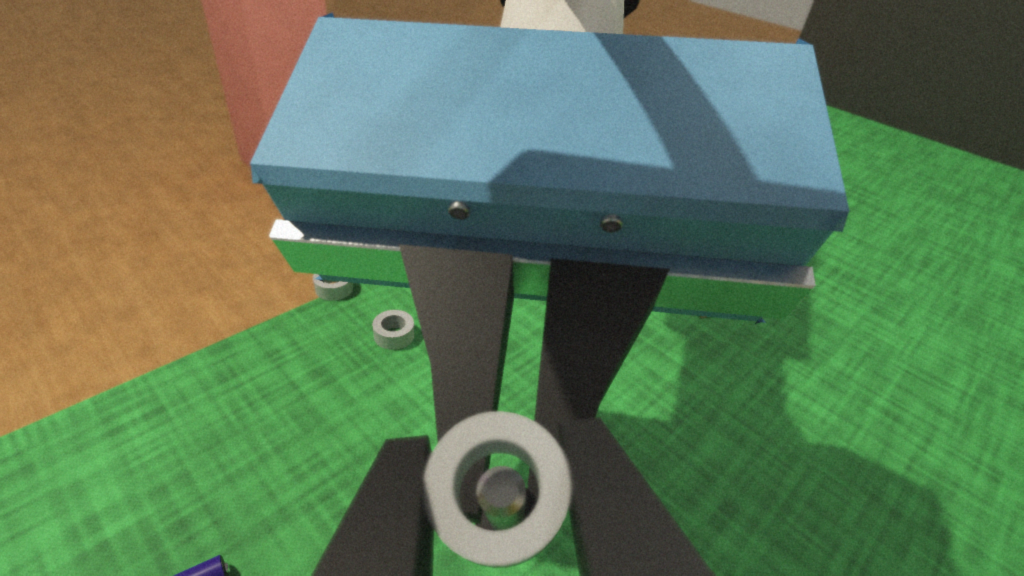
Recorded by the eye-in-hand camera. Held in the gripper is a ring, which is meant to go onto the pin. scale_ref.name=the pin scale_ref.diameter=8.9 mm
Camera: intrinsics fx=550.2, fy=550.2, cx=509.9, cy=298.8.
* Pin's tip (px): [500, 489]
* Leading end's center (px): [499, 493]
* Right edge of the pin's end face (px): [517, 489]
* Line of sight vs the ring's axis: 9 deg
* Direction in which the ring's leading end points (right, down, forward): [0.02, 0.47, 0.88]
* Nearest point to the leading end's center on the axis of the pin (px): [499, 482]
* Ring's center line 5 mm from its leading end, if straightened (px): [498, 488]
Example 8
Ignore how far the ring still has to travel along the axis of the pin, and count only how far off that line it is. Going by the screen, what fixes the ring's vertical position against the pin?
Bring it higher
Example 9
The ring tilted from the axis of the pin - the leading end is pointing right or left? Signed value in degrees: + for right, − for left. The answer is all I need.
0
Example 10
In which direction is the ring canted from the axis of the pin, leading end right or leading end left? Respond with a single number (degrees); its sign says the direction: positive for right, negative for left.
0
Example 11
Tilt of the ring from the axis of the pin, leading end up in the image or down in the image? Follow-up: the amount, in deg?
0 deg
